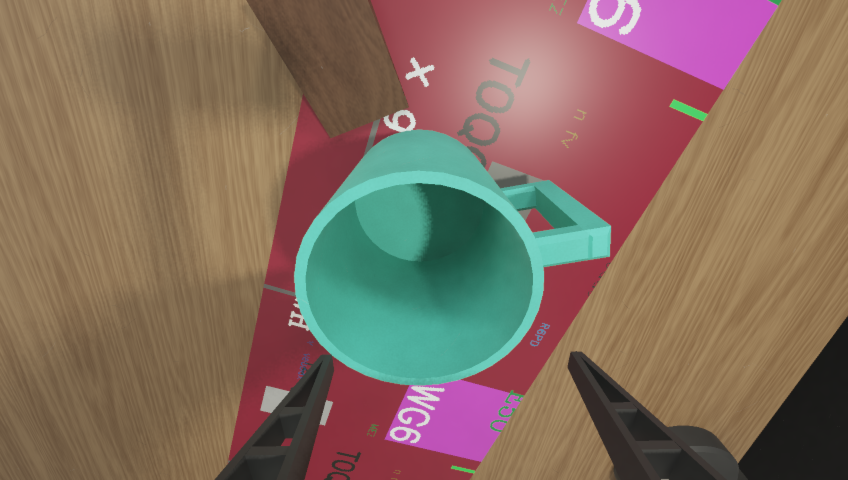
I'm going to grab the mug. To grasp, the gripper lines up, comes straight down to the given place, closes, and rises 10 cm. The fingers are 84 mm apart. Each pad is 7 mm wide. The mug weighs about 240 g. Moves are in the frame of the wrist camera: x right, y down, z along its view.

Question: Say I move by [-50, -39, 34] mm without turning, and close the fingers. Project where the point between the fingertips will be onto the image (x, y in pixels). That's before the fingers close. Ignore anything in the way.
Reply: [335, 249]

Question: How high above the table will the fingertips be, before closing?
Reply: 50 mm

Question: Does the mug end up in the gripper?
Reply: Yes
